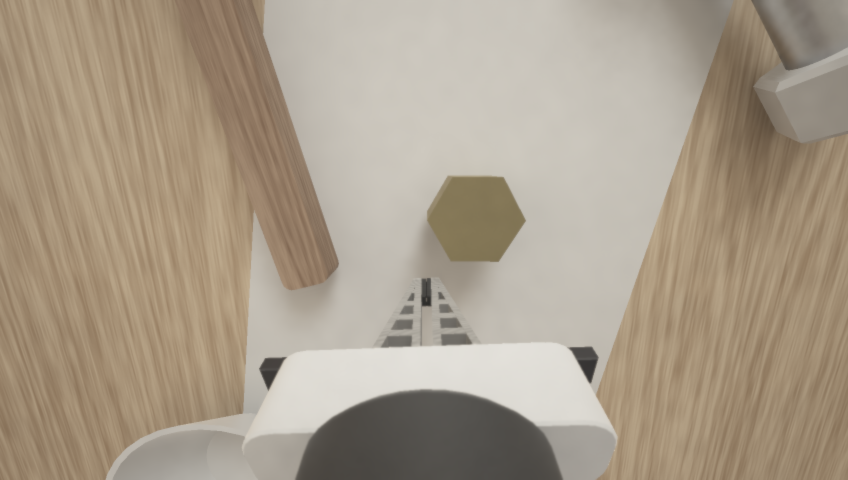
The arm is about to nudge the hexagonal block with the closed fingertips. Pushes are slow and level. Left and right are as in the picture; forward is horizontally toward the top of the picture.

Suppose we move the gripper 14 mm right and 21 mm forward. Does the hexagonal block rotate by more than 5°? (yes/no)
no
